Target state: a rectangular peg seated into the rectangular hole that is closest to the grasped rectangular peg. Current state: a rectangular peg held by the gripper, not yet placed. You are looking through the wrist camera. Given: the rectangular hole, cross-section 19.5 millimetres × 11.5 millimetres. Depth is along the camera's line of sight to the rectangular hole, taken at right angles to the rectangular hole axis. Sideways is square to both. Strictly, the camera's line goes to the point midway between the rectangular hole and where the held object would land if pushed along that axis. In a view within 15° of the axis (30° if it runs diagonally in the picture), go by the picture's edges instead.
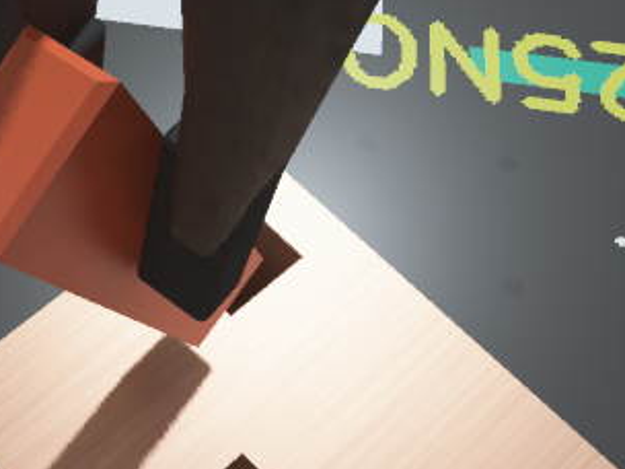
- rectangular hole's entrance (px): (245, 265)
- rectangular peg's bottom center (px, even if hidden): (206, 287)
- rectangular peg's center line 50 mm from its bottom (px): (127, 227)
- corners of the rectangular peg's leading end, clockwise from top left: (214, 235), (254, 261), (198, 339), (160, 311)
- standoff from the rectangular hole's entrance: 15.4 mm
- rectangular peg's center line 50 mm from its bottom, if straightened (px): (266, 116)
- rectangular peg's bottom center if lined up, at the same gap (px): (261, 226)
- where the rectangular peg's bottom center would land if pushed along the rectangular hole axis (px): (194, 322)
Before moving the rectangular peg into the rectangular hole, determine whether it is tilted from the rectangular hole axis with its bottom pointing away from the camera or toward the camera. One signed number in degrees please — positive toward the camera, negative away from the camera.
-23
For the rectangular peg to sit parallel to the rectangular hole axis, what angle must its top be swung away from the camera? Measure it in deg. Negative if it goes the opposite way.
+23
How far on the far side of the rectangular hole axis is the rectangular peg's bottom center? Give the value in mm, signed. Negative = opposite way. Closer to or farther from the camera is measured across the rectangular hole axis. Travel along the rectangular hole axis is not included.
-15.4
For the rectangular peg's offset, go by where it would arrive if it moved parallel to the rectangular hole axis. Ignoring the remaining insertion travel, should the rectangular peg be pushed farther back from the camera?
Yes.
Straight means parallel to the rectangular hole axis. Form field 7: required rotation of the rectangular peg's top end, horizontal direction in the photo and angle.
Right, 13°
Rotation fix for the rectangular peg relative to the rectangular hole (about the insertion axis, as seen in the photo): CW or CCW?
CW
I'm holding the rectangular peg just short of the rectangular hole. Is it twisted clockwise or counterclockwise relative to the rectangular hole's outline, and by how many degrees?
Counterclockwise, 9 degrees.
